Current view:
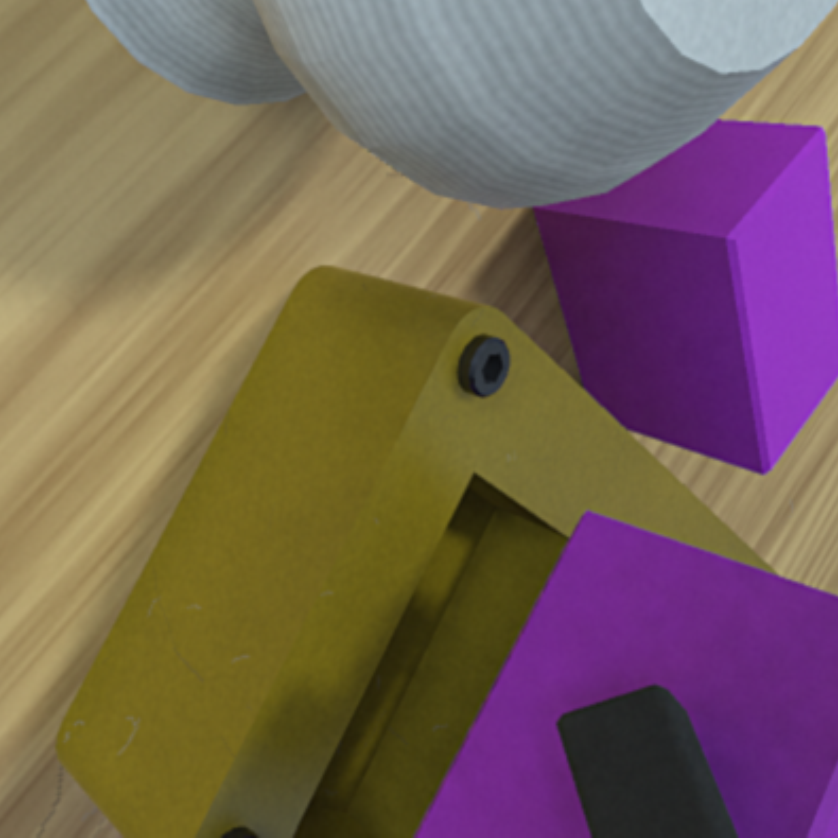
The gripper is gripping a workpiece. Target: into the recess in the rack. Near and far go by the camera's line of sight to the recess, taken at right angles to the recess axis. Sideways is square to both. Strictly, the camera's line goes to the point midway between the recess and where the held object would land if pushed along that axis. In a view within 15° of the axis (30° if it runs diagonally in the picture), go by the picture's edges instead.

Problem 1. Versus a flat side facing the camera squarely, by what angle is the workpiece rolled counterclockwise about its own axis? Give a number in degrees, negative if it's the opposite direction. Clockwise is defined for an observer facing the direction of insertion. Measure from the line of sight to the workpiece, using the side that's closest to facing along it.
-5
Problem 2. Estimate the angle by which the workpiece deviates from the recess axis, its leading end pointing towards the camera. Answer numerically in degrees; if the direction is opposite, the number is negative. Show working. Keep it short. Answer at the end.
Leading end at (532, 739)
10 mm back along its center line: (630, 795)
If it were straight, that would be at (629, 801)
The difference has a component of 1.6 px closer to the camera
At about 4.65 px/mm, that's 1.6 / 4.65 = 0.3 mm
Its tail end leans asin(0.3 / 10) = 2° that way, so its leading end points farther from the camera
Answer: -2
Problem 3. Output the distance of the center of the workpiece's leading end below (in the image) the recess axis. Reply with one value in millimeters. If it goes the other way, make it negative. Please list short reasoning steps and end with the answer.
Leading end at (532, 739), recess at (442, 680)
Gap along the axis ≈ 11.1 mm
Pushed straight in, it lands at (442, 681)
Its miss has a component of 0.0 px down in the image
Scale that way ≈ 9.88 px/mm
Offset = 0.0 / 9.88 = 0.0 mm
Answer: 0.0
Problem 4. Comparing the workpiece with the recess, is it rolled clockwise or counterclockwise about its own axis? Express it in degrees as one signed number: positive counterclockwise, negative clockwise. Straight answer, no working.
-9
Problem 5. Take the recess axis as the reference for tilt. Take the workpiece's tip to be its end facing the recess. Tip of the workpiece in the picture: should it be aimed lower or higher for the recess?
higher
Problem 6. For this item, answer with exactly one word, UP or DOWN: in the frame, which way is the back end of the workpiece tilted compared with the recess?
UP
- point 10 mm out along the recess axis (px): (522, 732)
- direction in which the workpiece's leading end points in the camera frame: [-0.62, -0.16, 0.77]
